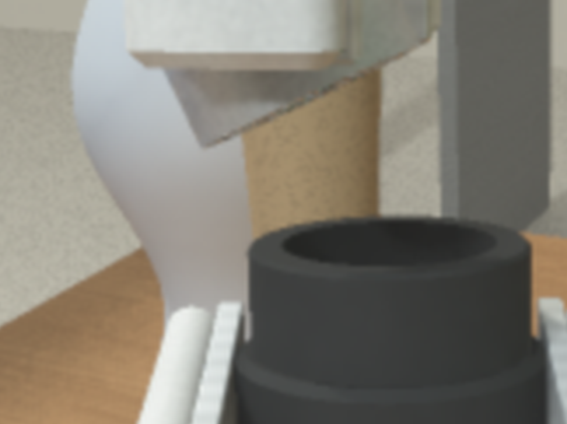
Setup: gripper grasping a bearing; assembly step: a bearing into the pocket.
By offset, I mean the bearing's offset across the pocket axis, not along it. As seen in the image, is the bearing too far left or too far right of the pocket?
Too far left

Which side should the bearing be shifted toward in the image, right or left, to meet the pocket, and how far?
Right, 6 mm

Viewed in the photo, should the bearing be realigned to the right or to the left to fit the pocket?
Right

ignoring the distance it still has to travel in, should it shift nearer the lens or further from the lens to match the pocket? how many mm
further from the lens, 14 mm

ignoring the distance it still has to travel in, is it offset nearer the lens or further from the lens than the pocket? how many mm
nearer the lens, 14 mm

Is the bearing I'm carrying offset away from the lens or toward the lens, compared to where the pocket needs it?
It's offset toward the lens.

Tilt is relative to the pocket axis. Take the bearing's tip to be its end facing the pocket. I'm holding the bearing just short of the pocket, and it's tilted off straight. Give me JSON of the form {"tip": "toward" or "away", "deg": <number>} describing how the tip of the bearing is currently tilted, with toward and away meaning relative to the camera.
{"tip": "toward", "deg": 7}

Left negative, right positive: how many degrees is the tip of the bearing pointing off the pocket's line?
24°
